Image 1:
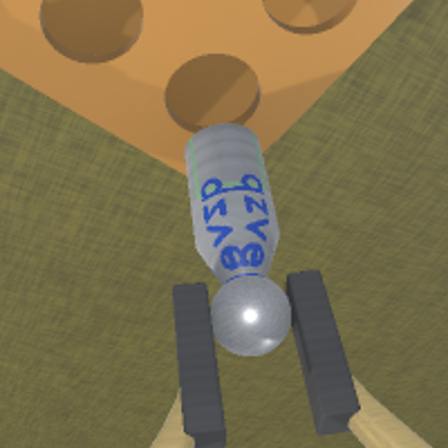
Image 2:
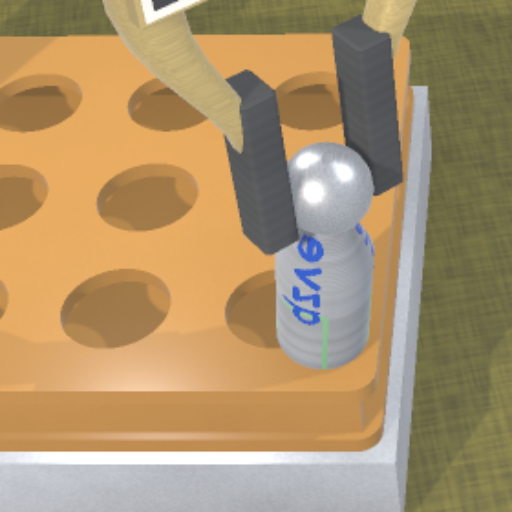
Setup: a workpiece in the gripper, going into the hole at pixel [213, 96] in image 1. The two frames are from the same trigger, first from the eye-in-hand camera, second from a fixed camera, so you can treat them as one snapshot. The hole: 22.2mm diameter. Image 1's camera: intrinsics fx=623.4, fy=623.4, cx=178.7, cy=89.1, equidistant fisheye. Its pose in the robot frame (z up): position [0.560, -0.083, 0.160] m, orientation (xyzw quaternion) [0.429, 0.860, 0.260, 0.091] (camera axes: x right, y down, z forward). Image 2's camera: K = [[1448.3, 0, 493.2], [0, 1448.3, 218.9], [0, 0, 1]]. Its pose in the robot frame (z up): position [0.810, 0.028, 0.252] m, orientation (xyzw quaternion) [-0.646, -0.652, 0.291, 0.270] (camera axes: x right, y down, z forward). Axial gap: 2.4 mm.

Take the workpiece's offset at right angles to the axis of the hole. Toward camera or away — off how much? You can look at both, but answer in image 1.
13.4 mm away from the camera.

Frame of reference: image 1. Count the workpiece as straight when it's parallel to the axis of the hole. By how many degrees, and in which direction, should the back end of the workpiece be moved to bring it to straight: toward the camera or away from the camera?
11°, toward the camera
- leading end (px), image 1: (222, 148)
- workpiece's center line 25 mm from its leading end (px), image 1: (237, 235)
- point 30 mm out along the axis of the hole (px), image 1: (230, 181)
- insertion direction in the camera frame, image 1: [-0.07, -0.53, 0.85]
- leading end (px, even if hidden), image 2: (323, 331)
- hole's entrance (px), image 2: (280, 307)
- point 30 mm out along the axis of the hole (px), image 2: (260, 197)
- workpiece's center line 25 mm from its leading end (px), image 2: (324, 255)
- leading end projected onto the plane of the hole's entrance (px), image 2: (324, 340)
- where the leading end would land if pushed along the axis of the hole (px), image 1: (220, 142)
